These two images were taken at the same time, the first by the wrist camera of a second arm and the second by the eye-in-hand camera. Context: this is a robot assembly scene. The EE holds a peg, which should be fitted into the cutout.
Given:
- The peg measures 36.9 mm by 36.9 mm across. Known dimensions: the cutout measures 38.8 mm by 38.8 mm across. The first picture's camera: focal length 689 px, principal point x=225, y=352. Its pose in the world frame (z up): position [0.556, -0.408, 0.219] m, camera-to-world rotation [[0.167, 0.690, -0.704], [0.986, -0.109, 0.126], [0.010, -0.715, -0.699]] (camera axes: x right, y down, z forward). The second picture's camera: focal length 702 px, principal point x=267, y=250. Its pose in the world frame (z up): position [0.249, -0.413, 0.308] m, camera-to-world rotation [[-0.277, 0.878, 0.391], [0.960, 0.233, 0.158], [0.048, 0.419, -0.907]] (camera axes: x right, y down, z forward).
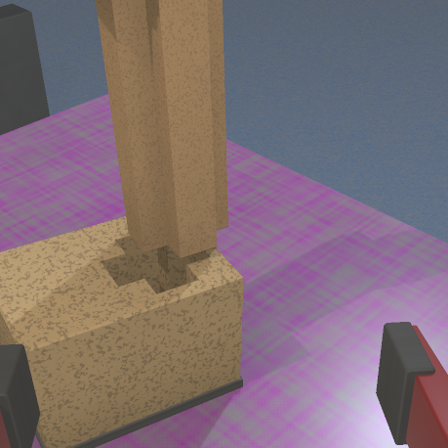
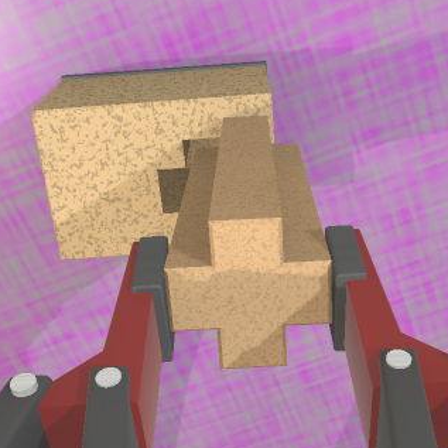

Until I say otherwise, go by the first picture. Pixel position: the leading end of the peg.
x=178, y=231
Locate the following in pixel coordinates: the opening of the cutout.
x=155, y=259
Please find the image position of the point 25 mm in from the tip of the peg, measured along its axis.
x=173, y=174
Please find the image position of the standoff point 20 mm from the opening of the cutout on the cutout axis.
x=152, y=215
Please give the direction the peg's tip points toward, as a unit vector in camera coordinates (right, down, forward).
[0.03, 0.74, 0.68]
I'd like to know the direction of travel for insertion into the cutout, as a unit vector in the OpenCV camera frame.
[-0.01, 0.72, 0.70]
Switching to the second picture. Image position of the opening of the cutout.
x=211, y=188
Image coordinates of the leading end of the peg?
x=248, y=165
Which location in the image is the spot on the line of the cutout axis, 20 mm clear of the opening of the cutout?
x=210, y=207
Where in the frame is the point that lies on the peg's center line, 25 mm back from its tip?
x=248, y=185
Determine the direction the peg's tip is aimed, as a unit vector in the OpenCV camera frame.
[-0.03, -0.38, 0.93]
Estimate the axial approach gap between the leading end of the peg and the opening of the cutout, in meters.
0.0030 m
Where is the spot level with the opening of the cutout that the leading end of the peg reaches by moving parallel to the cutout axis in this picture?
x=247, y=163
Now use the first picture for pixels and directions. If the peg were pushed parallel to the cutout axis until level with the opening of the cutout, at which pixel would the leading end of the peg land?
x=179, y=237
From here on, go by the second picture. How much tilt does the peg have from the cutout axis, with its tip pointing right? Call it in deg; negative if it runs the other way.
1
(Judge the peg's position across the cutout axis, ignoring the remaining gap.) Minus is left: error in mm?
13.6 mm
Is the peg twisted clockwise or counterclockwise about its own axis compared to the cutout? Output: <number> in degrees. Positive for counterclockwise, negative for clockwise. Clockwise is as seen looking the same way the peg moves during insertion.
-1
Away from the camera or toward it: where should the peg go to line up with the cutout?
Away from it
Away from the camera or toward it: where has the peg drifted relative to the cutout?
Toward it
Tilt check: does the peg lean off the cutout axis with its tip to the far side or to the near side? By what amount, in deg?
Far side, 3°
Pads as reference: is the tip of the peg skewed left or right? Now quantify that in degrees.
Right, 1°
